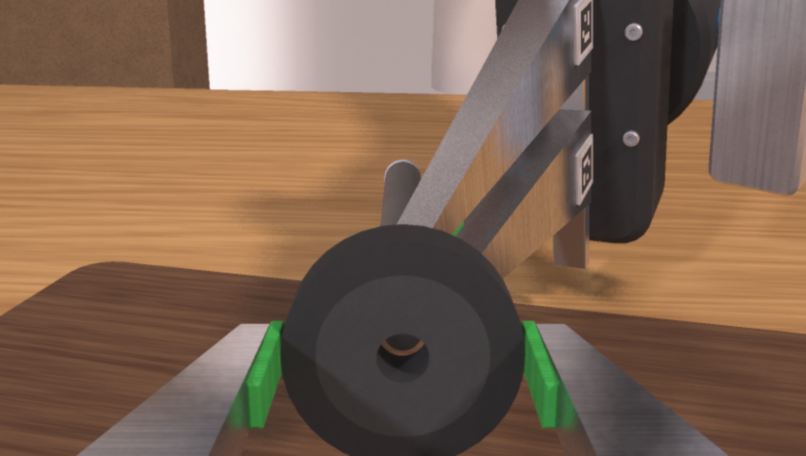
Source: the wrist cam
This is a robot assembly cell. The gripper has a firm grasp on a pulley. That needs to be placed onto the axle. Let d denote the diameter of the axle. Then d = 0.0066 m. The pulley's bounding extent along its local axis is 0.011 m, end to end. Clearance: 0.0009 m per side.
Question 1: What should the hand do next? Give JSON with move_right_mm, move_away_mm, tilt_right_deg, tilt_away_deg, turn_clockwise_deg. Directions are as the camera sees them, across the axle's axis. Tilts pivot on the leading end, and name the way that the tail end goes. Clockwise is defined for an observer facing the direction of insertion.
{"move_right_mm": 0.0, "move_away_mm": 0.2, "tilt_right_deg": 0, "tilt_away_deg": 0, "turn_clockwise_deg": 0}
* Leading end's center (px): (402, 332)
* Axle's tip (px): (402, 333)
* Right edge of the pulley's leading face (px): (516, 332)
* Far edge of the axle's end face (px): (402, 350)
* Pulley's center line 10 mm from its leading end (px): (402, 356)
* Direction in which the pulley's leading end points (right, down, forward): [0.00, -0.26, 0.96]
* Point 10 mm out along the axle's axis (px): (402, 357)

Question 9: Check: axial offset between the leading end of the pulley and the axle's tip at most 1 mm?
Yes
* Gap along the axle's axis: 0.2 mm
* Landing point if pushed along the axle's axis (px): (402, 332)
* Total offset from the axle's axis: 0.2 mm
